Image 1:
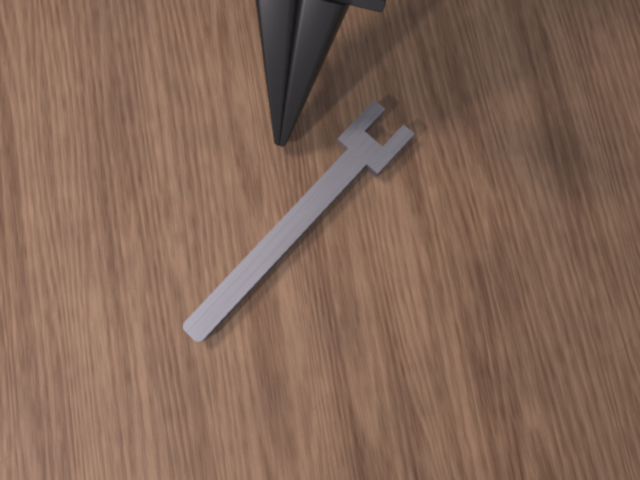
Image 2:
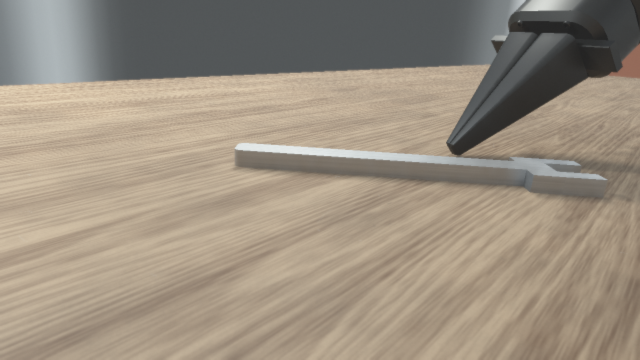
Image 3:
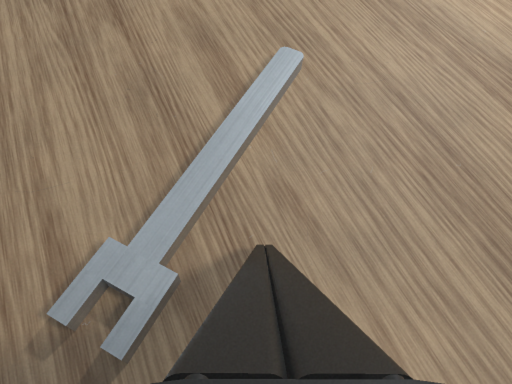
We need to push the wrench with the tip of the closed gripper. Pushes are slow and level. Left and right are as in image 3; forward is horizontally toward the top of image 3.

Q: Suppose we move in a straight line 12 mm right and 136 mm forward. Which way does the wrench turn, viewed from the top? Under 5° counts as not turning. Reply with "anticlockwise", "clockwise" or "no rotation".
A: anticlockwise
